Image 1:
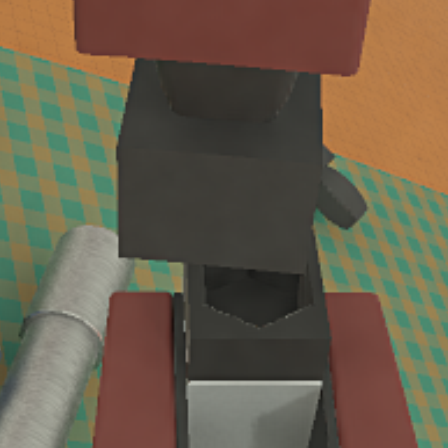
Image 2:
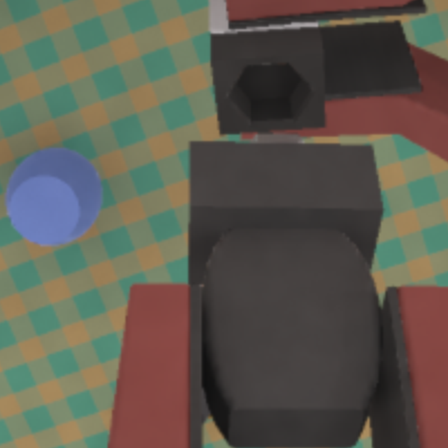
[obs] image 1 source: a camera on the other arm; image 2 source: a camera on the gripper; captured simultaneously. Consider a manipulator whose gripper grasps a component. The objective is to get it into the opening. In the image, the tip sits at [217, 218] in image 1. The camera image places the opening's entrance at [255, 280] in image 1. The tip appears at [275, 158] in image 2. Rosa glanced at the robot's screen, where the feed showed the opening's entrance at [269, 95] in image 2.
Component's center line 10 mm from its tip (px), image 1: [223, 139]
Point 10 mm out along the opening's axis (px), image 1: [263, 210]
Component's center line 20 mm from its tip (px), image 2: [283, 260]
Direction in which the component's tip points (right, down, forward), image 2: [-0.02, -0.83, 0.56]
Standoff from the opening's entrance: 9.0 mm
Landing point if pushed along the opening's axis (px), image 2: [272, 118]
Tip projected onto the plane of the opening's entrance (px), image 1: [212, 280]

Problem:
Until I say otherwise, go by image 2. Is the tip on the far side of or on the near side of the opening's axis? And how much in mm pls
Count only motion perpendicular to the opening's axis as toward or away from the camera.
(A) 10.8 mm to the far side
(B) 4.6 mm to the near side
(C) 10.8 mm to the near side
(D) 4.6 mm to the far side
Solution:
D

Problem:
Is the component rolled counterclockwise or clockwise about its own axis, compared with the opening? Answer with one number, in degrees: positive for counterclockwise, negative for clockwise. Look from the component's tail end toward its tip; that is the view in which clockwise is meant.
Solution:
-7

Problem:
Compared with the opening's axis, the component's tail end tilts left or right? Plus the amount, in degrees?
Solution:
0°

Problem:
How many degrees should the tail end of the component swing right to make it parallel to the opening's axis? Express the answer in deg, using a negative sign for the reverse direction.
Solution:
0
